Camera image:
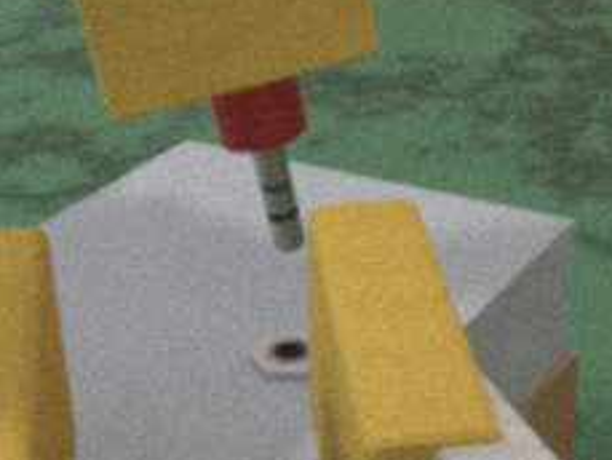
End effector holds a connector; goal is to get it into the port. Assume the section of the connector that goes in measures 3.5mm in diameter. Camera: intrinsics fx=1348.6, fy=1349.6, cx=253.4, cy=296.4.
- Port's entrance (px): (290, 351)
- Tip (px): (291, 247)
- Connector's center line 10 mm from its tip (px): (272, 166)
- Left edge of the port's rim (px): (272, 352)
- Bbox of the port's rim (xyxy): [272, 342, 307, 360]
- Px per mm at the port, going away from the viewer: 4.6
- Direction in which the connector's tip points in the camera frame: [0.22, 0.83, 0.52]
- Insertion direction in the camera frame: [0.07, 0.87, 0.48]
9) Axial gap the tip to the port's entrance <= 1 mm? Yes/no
No
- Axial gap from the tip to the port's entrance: 13.5 mm
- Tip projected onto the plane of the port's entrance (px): (298, 353)
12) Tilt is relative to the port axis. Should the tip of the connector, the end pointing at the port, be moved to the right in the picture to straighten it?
No
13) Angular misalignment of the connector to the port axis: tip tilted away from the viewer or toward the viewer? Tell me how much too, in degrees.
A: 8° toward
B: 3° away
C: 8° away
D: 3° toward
B
